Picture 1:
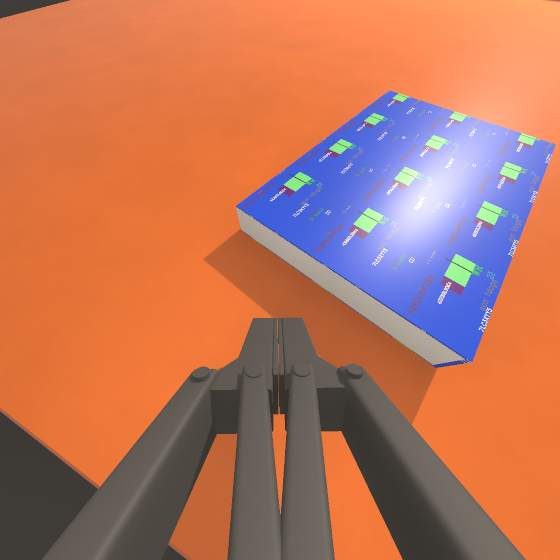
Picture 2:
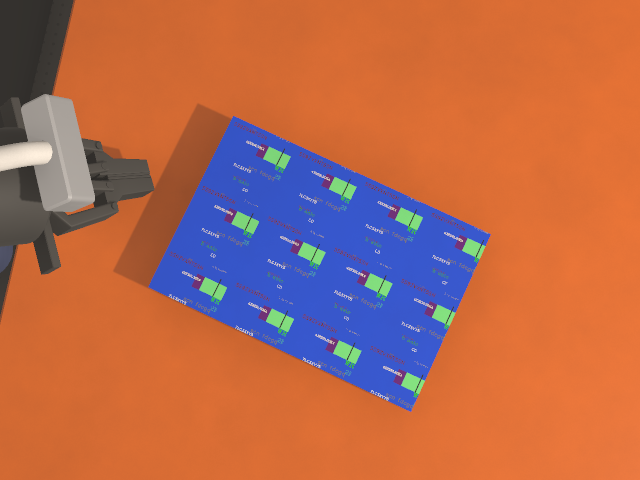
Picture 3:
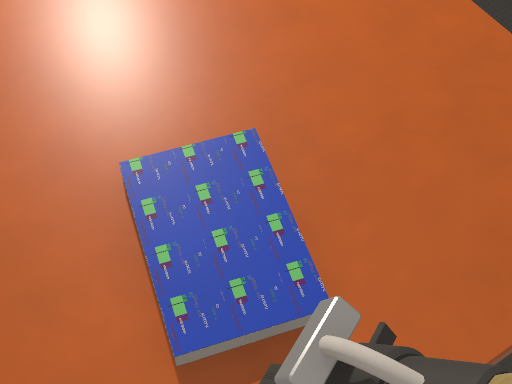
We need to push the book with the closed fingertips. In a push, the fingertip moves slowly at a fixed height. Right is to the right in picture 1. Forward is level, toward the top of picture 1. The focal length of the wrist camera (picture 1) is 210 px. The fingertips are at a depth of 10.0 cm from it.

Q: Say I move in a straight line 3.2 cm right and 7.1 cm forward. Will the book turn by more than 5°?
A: Yes

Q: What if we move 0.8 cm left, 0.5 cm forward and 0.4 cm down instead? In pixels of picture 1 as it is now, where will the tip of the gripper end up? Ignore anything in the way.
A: (261, 325)

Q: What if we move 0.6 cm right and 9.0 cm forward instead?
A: (287, 200)
